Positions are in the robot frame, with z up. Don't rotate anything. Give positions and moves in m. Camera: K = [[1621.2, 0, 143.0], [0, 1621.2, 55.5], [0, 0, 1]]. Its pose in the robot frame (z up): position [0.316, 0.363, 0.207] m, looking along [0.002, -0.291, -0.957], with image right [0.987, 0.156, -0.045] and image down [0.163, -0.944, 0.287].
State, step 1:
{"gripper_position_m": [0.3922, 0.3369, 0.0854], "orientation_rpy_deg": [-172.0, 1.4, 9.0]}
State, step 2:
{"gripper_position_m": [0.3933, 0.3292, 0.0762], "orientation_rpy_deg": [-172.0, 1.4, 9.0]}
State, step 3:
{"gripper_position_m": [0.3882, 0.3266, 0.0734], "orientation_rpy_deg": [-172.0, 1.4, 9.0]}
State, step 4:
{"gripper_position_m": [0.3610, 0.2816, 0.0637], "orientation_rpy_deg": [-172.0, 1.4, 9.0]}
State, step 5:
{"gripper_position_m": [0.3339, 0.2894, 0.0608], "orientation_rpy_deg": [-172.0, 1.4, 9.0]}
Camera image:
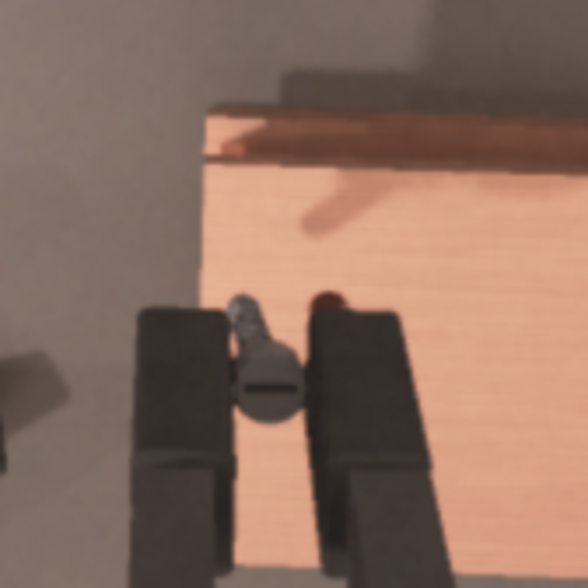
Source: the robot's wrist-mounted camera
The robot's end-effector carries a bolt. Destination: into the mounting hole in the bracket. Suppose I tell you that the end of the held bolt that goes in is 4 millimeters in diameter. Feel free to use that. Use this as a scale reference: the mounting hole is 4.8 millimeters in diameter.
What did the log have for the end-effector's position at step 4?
[0.3610, 0.2816, 0.0637]
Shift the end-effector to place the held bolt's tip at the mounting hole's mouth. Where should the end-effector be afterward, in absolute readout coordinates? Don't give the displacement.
[0.3460, 0.2839, 0.0453]
